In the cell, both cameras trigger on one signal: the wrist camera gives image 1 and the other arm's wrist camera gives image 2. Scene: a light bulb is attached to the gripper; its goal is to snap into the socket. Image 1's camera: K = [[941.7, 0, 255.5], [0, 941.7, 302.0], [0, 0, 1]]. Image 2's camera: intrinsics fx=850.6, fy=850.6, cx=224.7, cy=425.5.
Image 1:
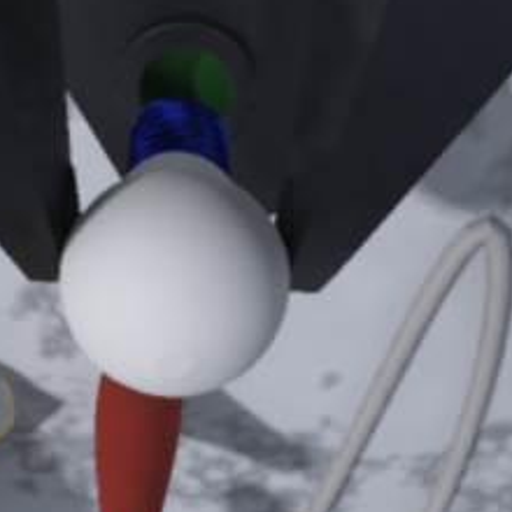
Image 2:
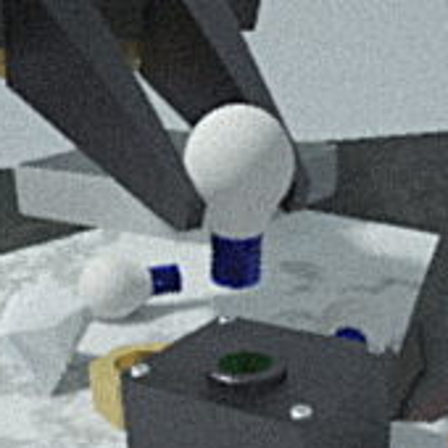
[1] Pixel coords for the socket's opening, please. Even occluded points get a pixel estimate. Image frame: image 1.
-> (186,92)

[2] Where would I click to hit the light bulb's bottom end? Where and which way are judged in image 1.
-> (179,137)

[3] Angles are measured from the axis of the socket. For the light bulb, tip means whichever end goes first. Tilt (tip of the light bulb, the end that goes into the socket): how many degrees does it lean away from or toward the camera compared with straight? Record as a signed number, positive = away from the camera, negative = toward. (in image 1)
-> -6°

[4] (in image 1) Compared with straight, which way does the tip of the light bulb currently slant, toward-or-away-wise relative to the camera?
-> Toward the camera

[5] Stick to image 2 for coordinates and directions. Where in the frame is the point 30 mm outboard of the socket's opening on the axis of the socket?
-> (243,255)

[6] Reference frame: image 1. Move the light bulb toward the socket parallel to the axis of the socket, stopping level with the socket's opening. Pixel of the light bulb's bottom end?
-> (182,70)

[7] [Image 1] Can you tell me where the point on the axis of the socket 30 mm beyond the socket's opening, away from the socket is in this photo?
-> (182,186)

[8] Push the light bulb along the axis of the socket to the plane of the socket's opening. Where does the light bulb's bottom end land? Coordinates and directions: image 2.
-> (237,358)

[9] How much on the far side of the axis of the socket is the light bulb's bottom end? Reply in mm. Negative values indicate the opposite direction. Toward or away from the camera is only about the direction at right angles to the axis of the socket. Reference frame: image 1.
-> -3.6

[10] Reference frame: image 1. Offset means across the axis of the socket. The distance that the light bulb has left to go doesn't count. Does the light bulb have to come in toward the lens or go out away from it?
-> out

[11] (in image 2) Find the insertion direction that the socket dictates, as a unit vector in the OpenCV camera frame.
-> [0.03, 0.88, 0.48]

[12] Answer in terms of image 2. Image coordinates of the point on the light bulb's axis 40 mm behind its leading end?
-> (240,122)

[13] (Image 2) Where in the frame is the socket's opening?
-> (245,362)

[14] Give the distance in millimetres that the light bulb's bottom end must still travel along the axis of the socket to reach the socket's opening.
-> 22.7 mm

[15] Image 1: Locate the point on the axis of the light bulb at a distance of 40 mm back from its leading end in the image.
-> (174,341)

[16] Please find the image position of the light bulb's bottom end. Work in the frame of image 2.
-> (234,279)

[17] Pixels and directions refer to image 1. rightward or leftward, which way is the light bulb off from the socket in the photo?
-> leftward

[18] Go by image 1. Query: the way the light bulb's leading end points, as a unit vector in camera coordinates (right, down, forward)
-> [-0.05, -0.68, 0.73]

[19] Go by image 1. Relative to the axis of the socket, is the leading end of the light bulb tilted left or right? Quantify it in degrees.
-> Left, 1°
